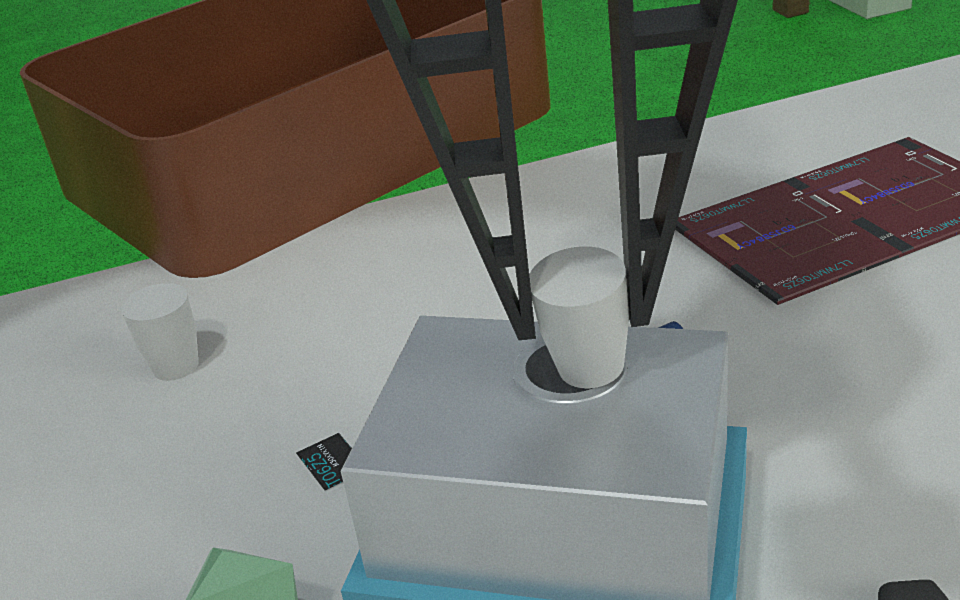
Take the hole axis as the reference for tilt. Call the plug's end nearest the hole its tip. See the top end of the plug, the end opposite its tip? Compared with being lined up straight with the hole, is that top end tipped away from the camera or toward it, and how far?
Toward the camera, 4 degrees.
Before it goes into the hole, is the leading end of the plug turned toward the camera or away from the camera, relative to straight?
away
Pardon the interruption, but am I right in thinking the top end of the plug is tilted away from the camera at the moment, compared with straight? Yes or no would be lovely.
No
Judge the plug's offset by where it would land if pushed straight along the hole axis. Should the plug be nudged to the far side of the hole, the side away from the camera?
Yes
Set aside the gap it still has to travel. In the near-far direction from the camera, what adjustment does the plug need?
Move it farther from the camera.
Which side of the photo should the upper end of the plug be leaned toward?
The right.
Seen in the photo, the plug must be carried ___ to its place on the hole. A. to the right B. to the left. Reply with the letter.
B
